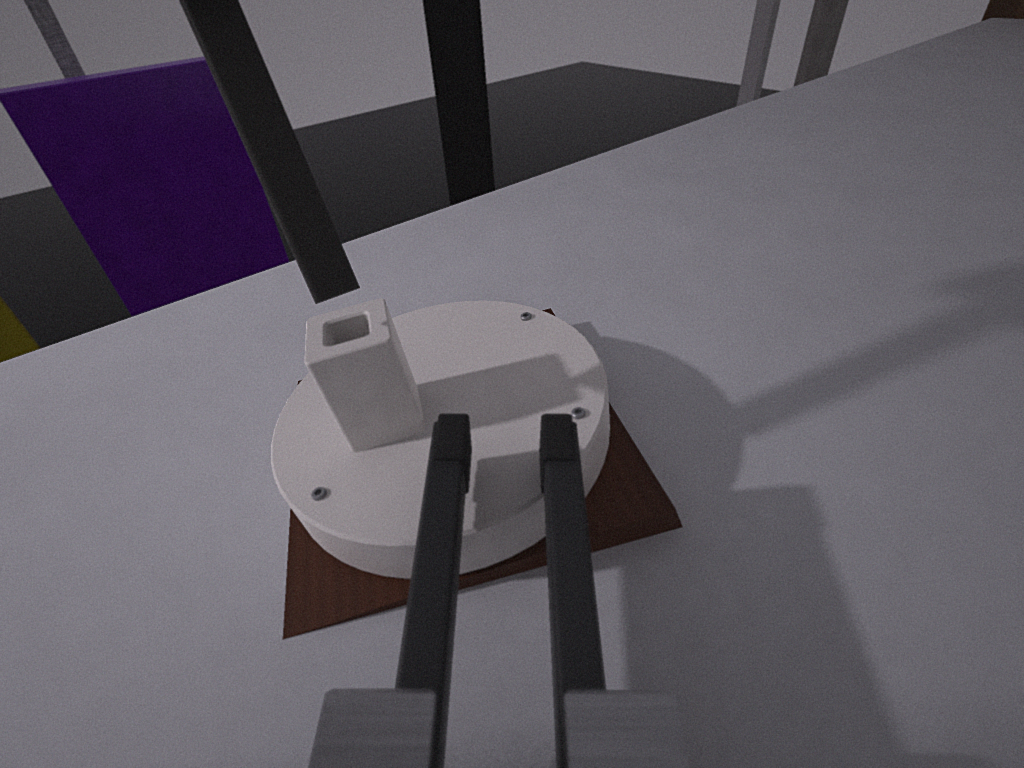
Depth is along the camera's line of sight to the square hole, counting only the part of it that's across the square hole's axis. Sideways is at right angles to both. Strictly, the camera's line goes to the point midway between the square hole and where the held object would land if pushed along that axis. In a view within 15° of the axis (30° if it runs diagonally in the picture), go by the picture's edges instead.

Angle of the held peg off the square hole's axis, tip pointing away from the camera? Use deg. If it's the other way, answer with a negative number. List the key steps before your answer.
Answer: If it were straight, the held peg would be seen about 63° from end-on
It's seen about 90° from end-on
Its rear end leans 90 - 63 = 27° farther from the camera, so its tip points closer to the camera
Final answer: -27

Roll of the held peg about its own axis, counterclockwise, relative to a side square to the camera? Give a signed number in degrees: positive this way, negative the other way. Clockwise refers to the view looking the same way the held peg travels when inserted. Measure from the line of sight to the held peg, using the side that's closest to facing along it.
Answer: +4

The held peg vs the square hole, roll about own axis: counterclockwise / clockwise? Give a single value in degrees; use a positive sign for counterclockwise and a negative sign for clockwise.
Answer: +14

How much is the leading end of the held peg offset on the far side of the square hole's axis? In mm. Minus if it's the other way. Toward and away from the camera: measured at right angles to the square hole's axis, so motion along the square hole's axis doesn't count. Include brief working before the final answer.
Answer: Tip at (337, 296), square hole at (346, 328)
Gap along the axis ≈ 12.6 mm
Pushed straight in, it lands at (354, 334)
Its miss has a component of 8.6 px closer to the camera
Scale that way ≈ 1.88 px/mm
Offset = 8.6 / 1.88 = 4.6 mm
Final answer: -4.6
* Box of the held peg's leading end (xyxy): [315, 287, 360, 304]
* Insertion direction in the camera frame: [0.15, 0.74, 0.66]
